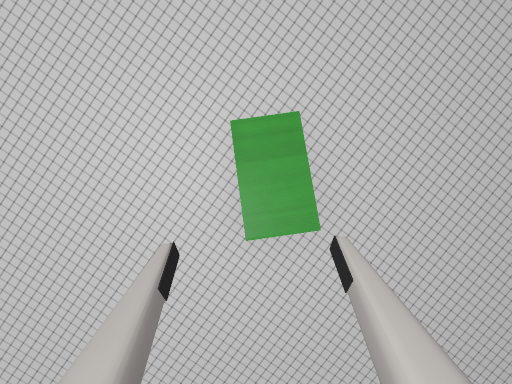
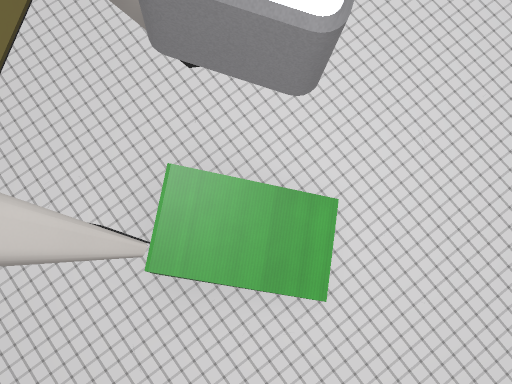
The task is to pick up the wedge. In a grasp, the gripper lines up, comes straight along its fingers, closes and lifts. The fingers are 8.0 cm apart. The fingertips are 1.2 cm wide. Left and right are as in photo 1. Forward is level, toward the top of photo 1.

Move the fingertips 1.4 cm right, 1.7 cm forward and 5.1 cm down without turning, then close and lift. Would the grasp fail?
Yes.

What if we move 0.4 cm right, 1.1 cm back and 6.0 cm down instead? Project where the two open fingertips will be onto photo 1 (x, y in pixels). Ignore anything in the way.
[208, 236] and [307, 232]

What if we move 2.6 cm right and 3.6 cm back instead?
[228, 315] and [377, 308]
